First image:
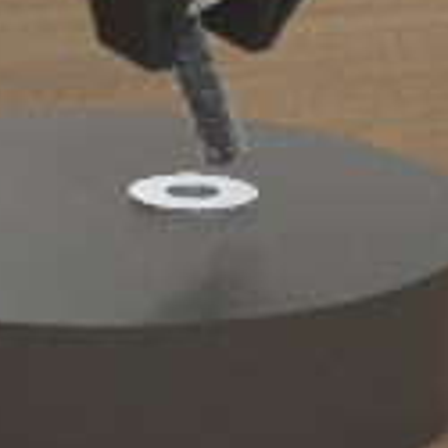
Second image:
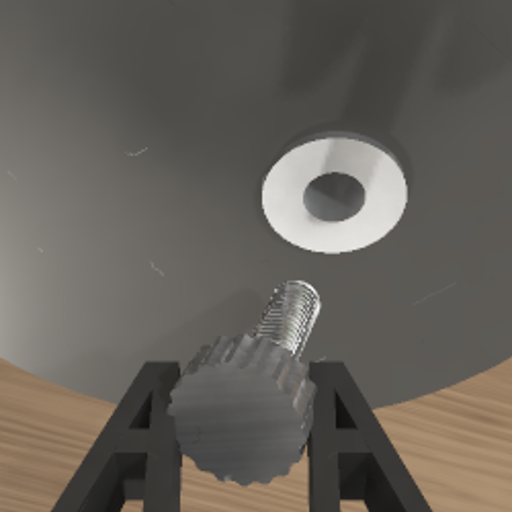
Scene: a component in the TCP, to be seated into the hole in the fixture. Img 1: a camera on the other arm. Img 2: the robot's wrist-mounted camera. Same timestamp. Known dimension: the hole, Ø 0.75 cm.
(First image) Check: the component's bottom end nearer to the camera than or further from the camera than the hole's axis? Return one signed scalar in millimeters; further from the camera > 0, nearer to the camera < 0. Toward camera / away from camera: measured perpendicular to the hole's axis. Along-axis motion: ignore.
-10.3
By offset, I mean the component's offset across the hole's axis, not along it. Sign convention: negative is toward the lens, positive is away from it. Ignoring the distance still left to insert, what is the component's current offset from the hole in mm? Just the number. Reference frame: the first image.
-10.3
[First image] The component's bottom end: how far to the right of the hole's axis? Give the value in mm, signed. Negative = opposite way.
4.2
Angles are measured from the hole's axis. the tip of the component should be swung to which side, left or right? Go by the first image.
left
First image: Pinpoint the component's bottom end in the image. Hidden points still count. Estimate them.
(226, 161)
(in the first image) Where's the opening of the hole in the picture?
(193, 191)
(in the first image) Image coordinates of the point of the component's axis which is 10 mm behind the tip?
(201, 89)
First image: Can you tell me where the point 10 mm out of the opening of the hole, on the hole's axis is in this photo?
(195, 119)
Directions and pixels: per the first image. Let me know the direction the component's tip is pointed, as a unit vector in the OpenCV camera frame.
[0.37, 0.89, 0.28]
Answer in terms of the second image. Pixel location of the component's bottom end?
(297, 301)
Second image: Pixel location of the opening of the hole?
(334, 197)
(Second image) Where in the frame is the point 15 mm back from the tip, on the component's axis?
(265, 365)
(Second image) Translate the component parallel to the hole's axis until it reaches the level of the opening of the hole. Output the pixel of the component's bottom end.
(296, 262)
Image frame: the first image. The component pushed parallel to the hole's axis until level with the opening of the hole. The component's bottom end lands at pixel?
(224, 213)
